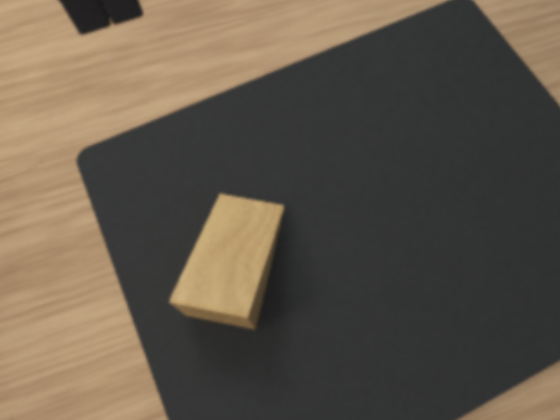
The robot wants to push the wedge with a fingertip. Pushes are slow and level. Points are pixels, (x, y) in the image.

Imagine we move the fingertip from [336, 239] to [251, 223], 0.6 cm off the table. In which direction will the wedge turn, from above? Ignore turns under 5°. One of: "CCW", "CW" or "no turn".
CCW
